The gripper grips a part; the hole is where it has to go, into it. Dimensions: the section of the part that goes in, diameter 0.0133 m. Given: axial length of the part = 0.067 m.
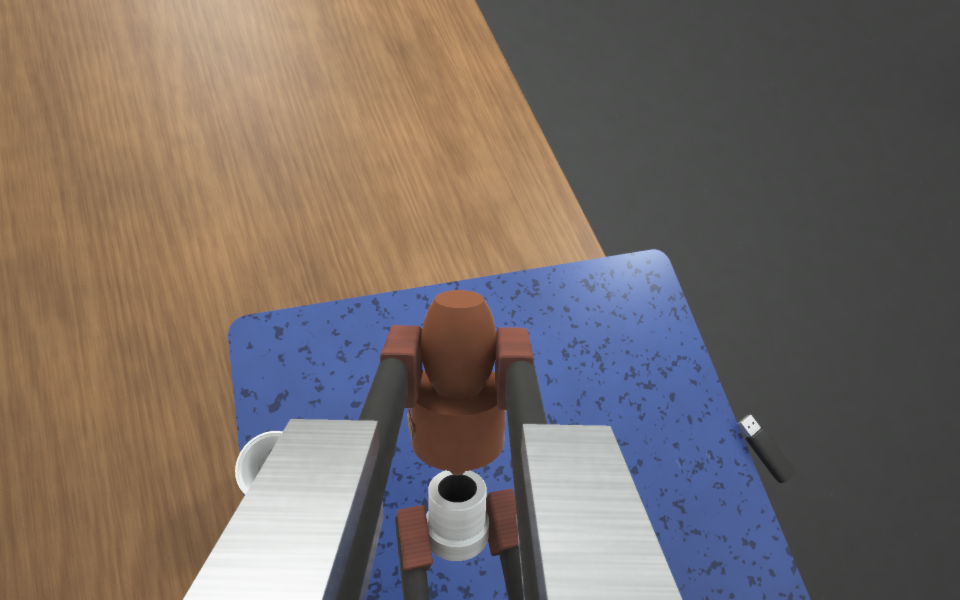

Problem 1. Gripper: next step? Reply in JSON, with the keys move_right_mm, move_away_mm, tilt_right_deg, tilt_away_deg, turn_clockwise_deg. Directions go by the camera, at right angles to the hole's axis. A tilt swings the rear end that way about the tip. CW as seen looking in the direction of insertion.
{"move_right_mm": 0.0, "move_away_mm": 0.0, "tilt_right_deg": 0, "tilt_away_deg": 0, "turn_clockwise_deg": 0}
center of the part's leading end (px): [457, 469]
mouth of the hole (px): [457, 487]
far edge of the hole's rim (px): [457, 474]
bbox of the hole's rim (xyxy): [438, 474, 475, 501]
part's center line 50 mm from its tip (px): [458, 346]
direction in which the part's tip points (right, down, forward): [-0.02, 0.93, 0.37]
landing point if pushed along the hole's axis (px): [457, 487]
